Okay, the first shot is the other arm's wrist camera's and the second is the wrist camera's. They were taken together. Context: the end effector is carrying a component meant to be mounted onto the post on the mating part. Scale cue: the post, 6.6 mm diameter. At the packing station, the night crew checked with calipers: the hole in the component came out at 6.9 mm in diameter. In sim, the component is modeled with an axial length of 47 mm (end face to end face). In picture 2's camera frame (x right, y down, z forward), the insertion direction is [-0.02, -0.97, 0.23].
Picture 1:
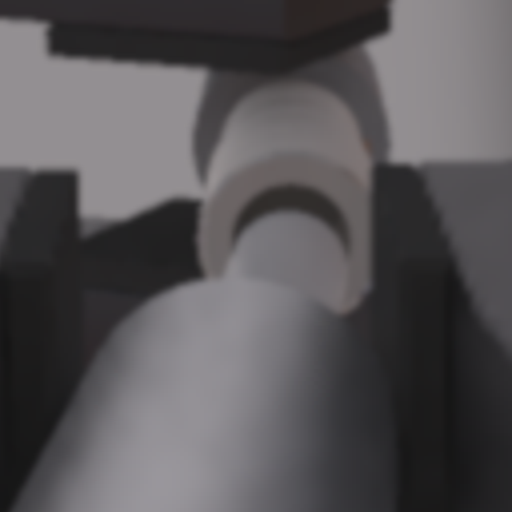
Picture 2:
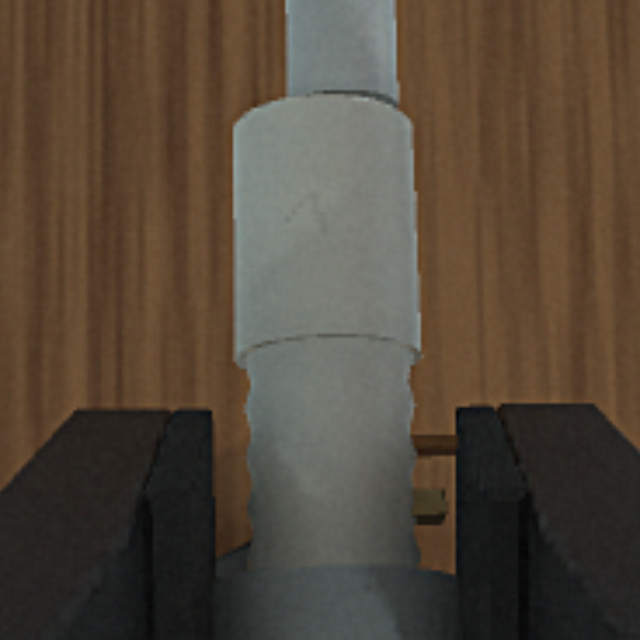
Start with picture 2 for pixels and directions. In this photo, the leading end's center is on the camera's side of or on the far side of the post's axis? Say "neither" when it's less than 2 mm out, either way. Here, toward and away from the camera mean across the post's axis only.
neither

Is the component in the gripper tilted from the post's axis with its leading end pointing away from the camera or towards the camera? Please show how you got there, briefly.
Leading end at [322, 126]
20 mm back along its center line: [331, 454]
If it were straight, that would be at [328, 459]
The difference has a component of 3.5 px towards the camera
At about 2.23 px/mm, that's 3.5 / 2.23 = 1.6 mm
Its back end leans asin(1.6 / 20) = 5° that way, so its leading end points away from the camera
So: away

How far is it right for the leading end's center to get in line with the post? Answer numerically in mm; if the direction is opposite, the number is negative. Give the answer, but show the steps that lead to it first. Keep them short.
Leading end at [322, 126], post at [342, 107]
Gap along the axis ≈ 1.2 mm
Pushed straight on, it lands at [321, 107]
Its miss has a component of 20.8 px left
Scale that way ≈ 16.65 px/mm
Offset = 20.8 / 16.65 = 1.2 mm
So: 1.2

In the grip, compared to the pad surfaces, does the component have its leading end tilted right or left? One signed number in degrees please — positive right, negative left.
-1
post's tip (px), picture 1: [289, 267]
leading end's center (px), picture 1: [291, 241]
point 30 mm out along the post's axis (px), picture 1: [323, 155]
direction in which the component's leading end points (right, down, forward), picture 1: [-0.05, 0.14, -0.99]
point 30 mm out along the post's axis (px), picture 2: [353, 614]
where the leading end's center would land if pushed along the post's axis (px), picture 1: [289, 246]

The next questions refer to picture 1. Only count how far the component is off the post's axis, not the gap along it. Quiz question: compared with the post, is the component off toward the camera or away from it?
Toward it
